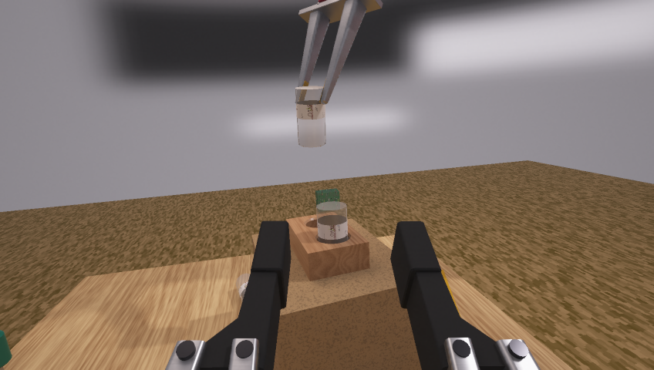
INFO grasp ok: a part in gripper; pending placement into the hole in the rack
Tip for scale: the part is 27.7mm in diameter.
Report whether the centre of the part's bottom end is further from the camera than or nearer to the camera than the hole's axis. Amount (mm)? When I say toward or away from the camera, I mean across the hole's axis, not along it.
Unclear from this view: probably between 6.0 mm nearer and 7.0 mm further. I'd look again from closer, or from another side.

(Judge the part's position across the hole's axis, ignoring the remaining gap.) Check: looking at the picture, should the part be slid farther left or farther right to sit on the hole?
Farther right

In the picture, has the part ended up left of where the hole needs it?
Yes

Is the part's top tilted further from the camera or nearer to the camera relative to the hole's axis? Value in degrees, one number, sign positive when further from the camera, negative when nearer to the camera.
-9

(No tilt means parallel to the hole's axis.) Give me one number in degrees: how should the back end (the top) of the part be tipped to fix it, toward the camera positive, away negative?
-9°

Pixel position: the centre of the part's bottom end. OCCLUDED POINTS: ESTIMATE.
[312, 143]

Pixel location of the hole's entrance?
[319, 222]

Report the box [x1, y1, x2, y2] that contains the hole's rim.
[305, 217, 333, 227]

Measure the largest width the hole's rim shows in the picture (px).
28

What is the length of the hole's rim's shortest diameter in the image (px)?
10

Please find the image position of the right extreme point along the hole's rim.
[333, 221]

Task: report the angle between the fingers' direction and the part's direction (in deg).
33

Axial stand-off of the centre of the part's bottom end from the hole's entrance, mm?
81.9 mm

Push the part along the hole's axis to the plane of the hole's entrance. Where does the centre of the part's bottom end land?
[317, 221]
